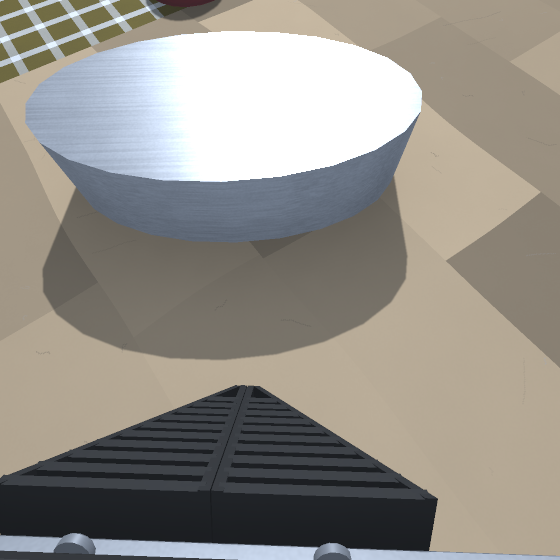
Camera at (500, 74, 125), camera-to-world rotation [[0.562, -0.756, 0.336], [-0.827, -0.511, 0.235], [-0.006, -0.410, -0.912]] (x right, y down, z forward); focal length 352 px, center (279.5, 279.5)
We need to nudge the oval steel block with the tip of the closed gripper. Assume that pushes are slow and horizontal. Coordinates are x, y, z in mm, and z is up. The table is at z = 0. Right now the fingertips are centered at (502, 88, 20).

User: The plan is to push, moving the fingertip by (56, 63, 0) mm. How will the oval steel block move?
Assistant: It slides, and turns clockwise by about 10° (seen from above).
